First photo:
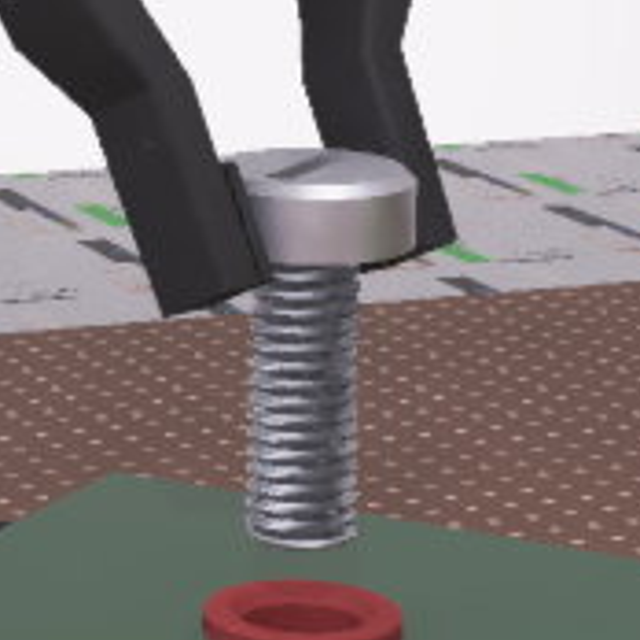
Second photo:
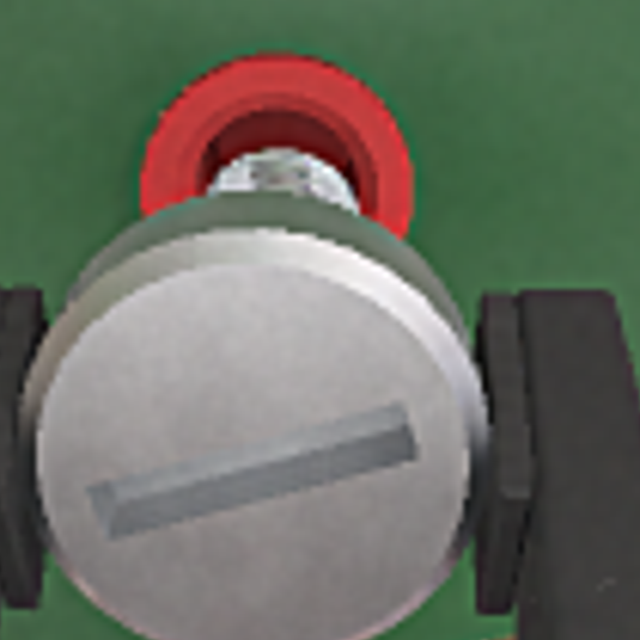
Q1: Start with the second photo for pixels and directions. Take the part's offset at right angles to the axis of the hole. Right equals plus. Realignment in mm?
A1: -1.0 mm
